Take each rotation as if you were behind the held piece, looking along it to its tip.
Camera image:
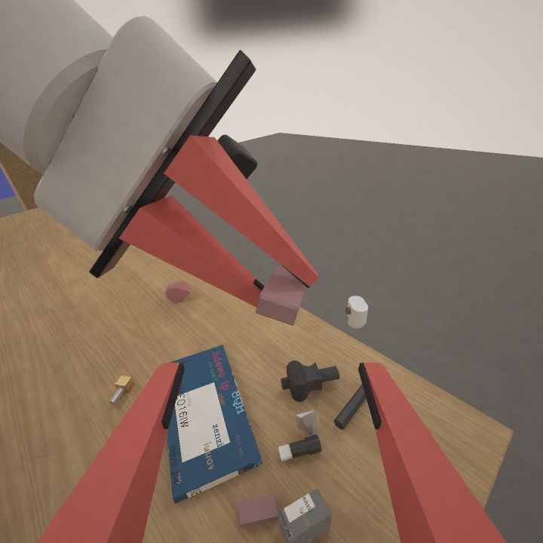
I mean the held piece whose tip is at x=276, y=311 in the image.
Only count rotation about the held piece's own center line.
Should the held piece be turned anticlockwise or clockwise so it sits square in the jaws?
Anticlockwise
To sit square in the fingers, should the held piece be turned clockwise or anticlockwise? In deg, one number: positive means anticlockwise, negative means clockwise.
28.0
